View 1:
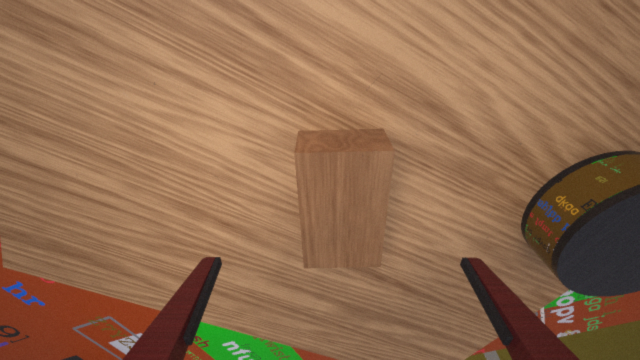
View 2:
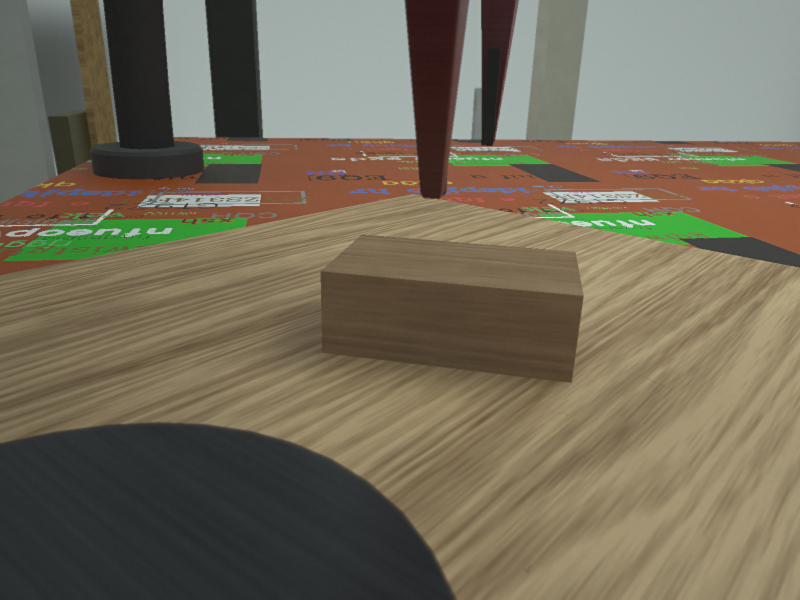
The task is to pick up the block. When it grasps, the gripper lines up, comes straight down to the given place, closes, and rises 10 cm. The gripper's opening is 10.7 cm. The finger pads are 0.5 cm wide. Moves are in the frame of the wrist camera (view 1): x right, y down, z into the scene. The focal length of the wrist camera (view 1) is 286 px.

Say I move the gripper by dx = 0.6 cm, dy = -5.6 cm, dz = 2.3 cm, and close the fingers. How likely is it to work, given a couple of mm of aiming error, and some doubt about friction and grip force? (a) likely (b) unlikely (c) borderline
a

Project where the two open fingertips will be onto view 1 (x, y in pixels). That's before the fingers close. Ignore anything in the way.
(247, 141) and (450, 141)
